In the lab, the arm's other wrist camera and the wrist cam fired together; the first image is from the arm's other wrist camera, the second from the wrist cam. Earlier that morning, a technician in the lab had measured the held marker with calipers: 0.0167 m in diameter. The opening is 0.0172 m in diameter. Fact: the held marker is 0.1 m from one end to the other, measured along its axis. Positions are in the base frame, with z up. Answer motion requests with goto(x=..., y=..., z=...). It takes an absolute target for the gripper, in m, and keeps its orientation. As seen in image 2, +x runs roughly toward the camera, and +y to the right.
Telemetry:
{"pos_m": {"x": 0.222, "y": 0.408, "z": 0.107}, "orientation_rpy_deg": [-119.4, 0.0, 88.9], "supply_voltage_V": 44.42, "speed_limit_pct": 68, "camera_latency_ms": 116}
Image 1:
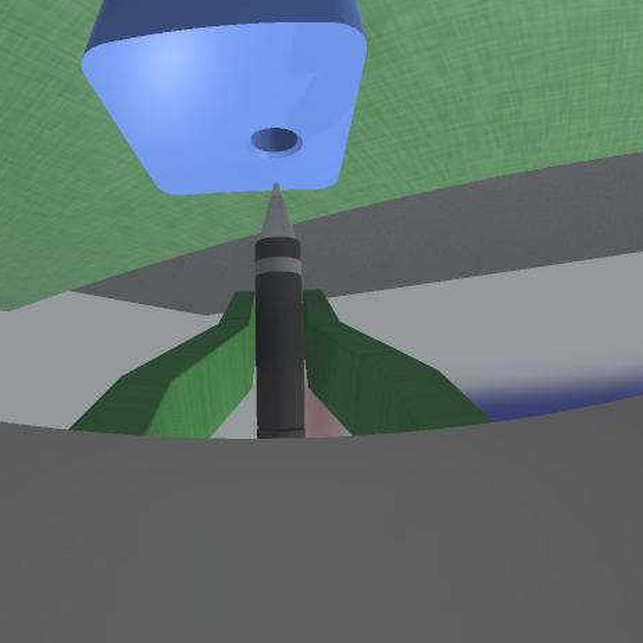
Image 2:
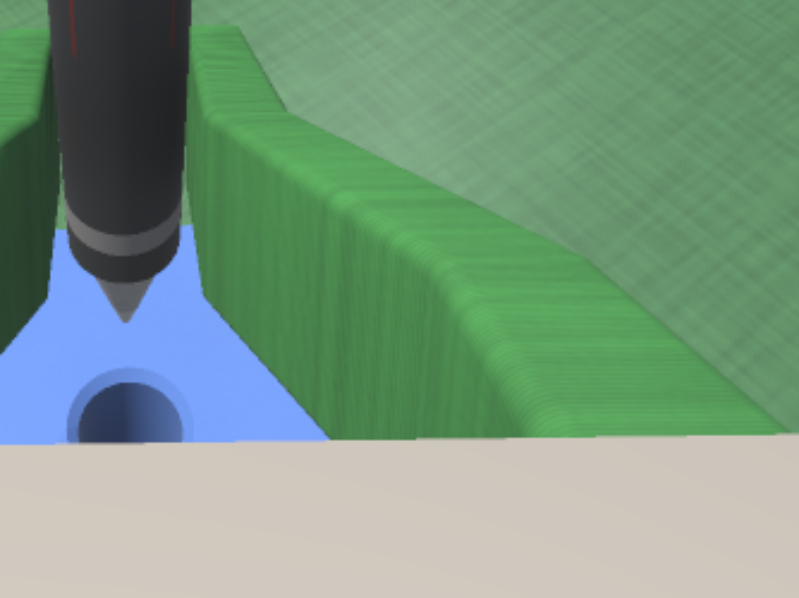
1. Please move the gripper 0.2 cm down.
goto(x=0.222, y=0.408, z=0.105)
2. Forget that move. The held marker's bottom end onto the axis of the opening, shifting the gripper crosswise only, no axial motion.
goto(x=0.237, y=0.408, z=0.107)
